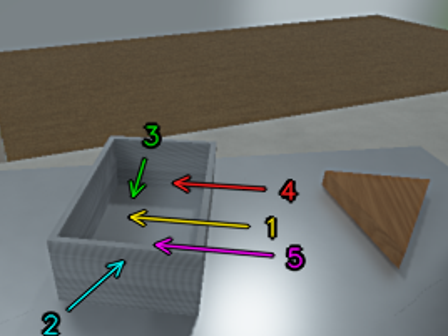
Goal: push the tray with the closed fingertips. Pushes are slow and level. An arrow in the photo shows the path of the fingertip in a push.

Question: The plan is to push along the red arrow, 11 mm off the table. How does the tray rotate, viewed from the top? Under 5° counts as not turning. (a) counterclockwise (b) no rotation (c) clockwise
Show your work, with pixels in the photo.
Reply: The push goes from (264, 189) to (174, 183).
In the photo, it goes mostly left.
The center of mass is at (147, 218). Projected to the push's height, it's at (147, 223).
The push's line passes above the center of mass.
Pushing left, above the center of mass, turns it counterclockwise.
Answer: a
